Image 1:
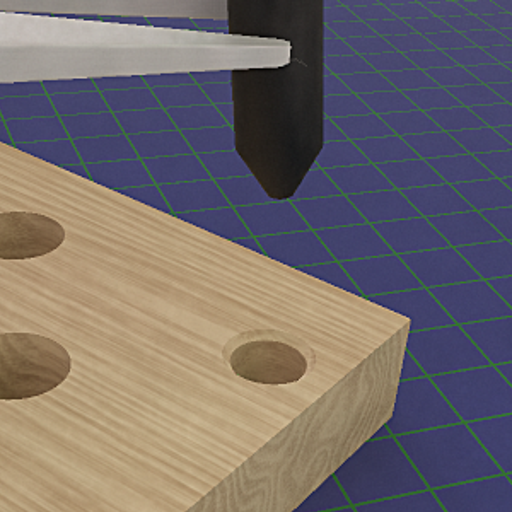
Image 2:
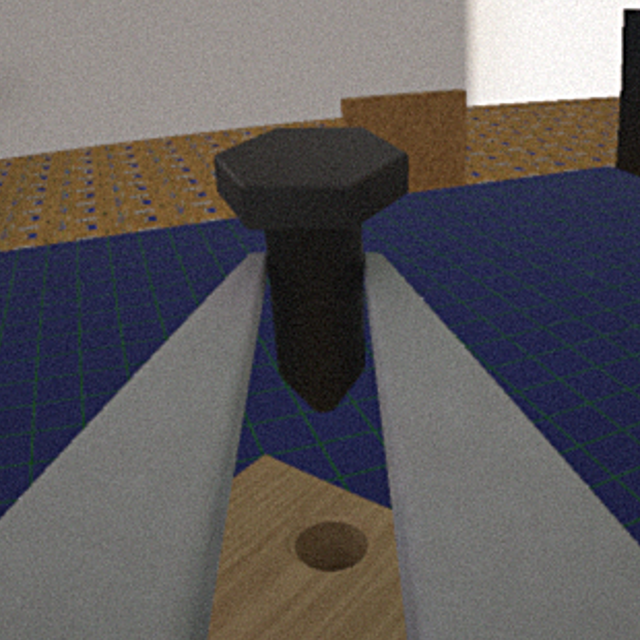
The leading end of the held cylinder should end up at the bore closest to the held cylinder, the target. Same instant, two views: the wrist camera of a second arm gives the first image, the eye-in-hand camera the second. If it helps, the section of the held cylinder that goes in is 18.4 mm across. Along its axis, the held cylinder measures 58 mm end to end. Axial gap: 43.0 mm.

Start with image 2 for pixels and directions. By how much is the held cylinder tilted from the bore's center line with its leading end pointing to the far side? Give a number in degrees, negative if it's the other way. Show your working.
If it were straight, the held cylinder would be seen about 56° from end-on
It's seen about 50° from end-on
Its rear end leans 56 - 50 = 6° to the near side, so its leading end points to the far side
Answer: 6
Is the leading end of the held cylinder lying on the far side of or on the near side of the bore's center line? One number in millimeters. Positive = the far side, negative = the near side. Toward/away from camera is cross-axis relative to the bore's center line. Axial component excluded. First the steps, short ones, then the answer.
Image 2: leading end at x=323, y=404, bore at x=331, y=540
Image 1: leading end at x=280, y=192, bore at x=269, y=355
Let g be the gap along the axis, d the offset away from image 2's camera, and s the offset to the right in image 2
s ≈ -0.2 mm
In image 2 it looks 29.9 mm out along the axis: 0.71 g + 0.7 d = 29.9
In image 1 it looks -1.0 mm across the axis (right is positive): 0.99 d + 0.11 s = -1.0
Solving: g = 43.1 mm, d = -1.0 mm
Answer: -1.0
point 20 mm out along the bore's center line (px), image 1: x=276, y=284
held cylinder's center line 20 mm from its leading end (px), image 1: x=278, y=103
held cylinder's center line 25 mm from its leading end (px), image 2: x=318, y=308
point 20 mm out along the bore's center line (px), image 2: x=328, y=481
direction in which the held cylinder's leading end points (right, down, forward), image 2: [0.05, 0.90, 0.43]
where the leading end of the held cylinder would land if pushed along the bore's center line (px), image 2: x=330, y=542
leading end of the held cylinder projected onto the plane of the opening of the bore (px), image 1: x=264, y=355
